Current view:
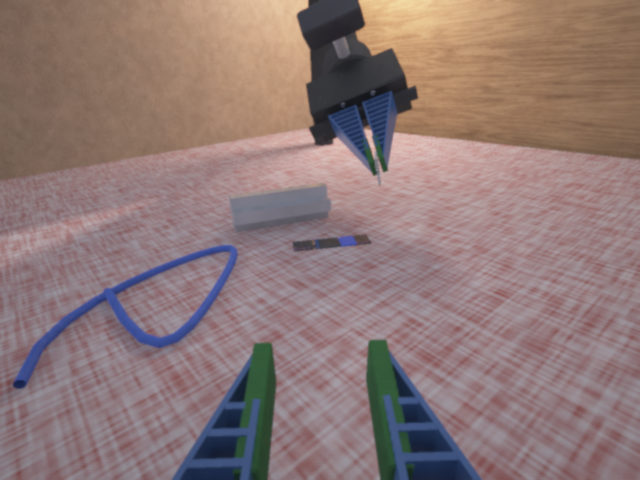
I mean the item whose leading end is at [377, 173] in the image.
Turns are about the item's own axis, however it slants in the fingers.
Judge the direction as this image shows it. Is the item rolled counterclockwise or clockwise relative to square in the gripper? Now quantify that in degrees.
clockwise, 8.5 degrees
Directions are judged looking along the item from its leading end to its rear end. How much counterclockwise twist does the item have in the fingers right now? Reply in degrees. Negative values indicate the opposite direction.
-8.5
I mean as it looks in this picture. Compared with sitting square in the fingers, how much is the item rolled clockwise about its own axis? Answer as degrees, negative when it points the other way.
8.5
